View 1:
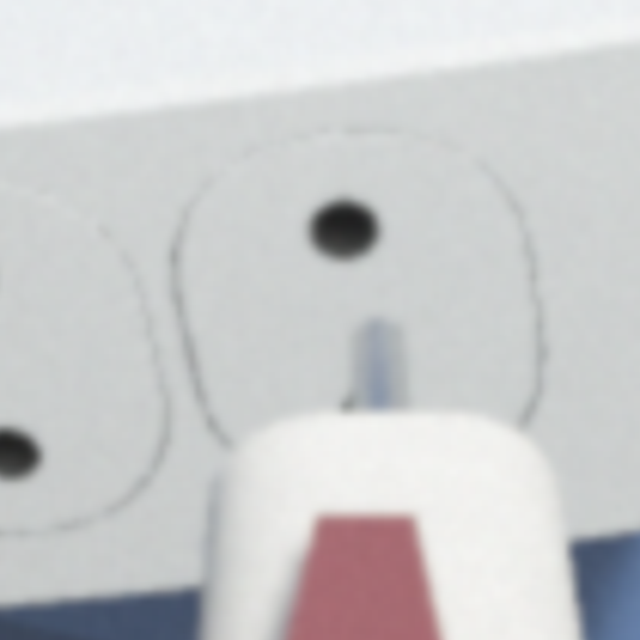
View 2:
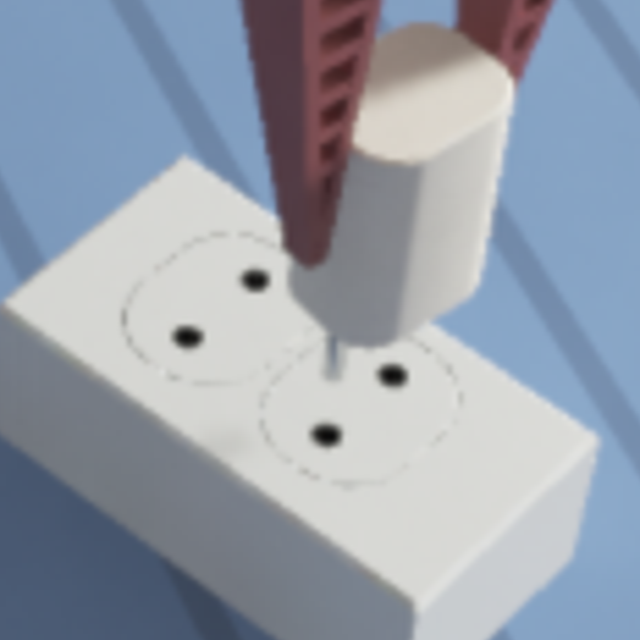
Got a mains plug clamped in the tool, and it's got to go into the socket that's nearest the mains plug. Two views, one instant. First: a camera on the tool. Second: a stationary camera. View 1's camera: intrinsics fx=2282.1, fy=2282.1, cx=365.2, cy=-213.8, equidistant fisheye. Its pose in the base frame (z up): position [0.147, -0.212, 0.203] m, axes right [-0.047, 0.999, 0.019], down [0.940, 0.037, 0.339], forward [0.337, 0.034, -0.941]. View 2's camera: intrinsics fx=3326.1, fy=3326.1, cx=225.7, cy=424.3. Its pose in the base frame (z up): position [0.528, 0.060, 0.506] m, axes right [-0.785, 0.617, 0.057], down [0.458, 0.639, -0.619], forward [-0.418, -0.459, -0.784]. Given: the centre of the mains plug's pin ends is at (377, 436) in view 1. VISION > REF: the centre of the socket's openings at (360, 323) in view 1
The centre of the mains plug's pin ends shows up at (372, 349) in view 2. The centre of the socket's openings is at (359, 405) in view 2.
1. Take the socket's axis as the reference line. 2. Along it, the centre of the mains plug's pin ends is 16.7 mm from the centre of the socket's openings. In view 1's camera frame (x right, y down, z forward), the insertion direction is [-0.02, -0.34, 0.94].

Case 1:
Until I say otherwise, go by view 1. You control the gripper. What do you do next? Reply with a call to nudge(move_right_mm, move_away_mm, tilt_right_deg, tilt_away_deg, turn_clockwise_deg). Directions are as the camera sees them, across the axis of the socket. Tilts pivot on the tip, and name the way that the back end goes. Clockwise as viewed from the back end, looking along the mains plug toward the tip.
nudge(-1.1, 0.1, 0, 0, -8)
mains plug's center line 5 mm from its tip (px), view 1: (378, 473)
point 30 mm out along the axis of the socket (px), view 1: (367, 541)
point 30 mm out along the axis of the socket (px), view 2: (375, 297)
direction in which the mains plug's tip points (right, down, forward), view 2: [-0.06, 0.62, 0.78]
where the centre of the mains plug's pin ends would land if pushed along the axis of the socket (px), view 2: (364, 408)
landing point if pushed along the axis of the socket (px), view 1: (372, 322)
